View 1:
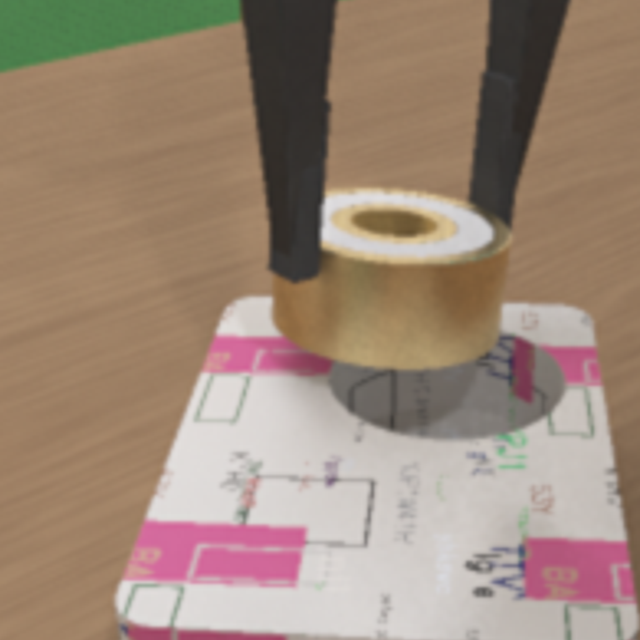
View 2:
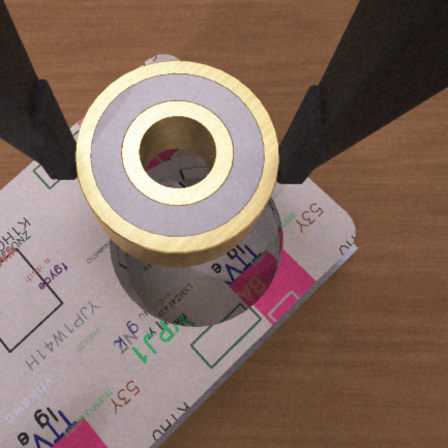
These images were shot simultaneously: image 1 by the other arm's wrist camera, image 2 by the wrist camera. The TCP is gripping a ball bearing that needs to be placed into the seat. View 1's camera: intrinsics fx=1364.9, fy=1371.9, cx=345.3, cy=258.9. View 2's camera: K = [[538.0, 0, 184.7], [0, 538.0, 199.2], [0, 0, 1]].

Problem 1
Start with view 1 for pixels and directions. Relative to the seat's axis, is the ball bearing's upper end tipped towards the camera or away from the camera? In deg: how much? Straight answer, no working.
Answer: 5° away
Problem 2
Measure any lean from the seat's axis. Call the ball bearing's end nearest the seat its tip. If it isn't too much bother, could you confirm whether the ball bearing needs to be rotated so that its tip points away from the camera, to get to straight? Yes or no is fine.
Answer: Yes
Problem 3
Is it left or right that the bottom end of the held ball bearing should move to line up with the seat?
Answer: right
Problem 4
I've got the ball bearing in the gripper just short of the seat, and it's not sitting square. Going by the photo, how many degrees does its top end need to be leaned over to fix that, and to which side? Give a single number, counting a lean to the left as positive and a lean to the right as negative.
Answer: 5°
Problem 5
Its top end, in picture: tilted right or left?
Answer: right
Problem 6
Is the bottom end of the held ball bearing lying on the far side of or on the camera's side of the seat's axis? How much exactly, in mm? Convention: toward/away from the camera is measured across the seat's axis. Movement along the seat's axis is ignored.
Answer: 7 mm to the far side
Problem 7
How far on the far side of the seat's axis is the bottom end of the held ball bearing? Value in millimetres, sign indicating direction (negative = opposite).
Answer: 7
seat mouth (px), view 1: (446, 377)
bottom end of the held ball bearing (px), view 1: (385, 321)
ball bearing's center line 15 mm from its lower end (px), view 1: (391, 250)
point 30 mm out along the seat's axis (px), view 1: (449, 237)
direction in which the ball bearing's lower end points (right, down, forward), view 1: [-0.07, 0.94, 0.33]
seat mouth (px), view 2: (194, 237)
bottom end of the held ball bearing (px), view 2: (177, 179)
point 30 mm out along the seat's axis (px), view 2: (183, 210)
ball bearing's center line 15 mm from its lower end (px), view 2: (177, 160)
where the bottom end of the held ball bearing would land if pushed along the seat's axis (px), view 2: (180, 189)
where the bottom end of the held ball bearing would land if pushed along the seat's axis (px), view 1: (385, 358)
